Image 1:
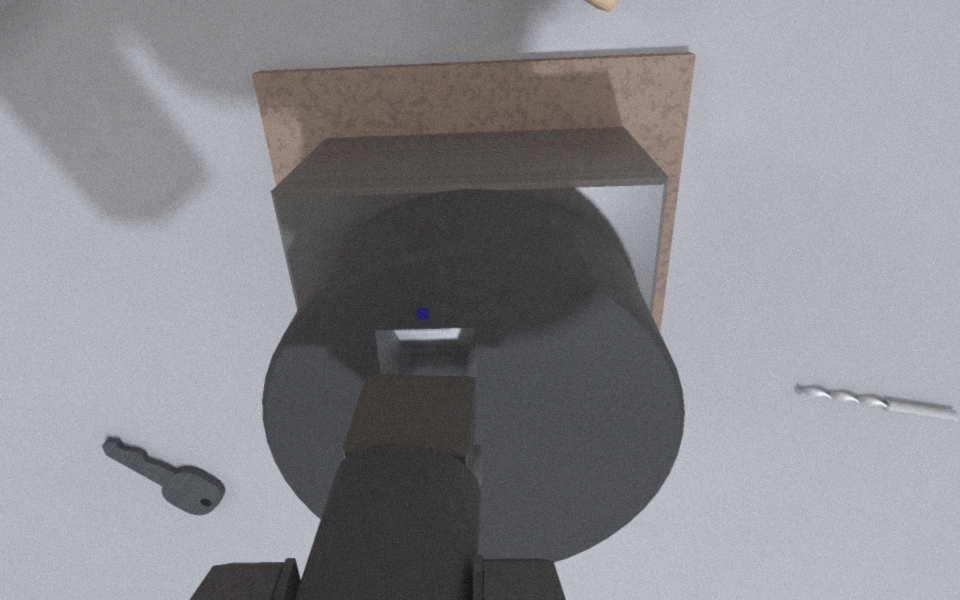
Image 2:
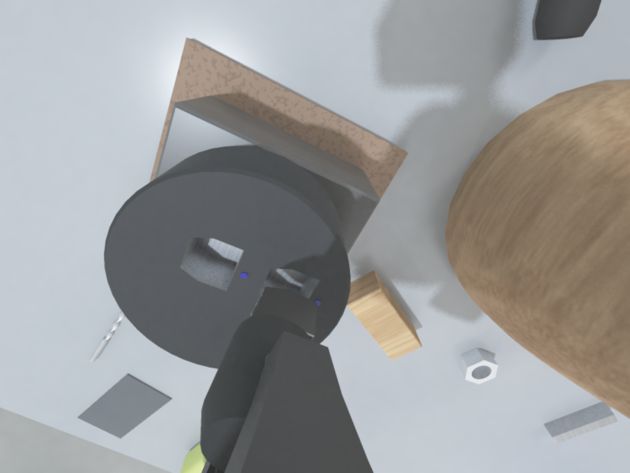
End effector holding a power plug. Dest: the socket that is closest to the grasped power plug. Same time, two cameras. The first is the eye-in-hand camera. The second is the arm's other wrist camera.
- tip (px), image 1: (424, 410)
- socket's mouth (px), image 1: (428, 368)
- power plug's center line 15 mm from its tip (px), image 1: (407, 500)
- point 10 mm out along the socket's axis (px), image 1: (421, 409)
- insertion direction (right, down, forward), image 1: [0.02, -0.48, 0.88]
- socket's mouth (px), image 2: (286, 290)
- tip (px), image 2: (281, 311)
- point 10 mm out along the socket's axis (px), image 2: (284, 313)
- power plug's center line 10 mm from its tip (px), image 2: (275, 336)
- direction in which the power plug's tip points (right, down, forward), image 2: [0.05, -0.37, 0.93]
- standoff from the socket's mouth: 9.4 mm
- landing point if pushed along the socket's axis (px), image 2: (284, 290)
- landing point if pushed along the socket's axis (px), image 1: (430, 371)
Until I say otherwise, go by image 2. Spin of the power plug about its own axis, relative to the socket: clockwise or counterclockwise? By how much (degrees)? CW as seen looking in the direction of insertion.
2 deg clockwise
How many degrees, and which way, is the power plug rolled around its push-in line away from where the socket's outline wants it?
2° clockwise.
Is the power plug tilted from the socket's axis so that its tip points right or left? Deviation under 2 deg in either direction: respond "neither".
right
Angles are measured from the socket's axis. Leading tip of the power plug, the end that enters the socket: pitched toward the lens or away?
Away
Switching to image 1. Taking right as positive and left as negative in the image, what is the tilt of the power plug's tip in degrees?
2°
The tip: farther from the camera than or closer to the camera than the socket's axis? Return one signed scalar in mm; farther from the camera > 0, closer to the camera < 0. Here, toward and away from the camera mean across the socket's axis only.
0.7
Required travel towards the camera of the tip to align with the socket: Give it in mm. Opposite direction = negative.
0.7
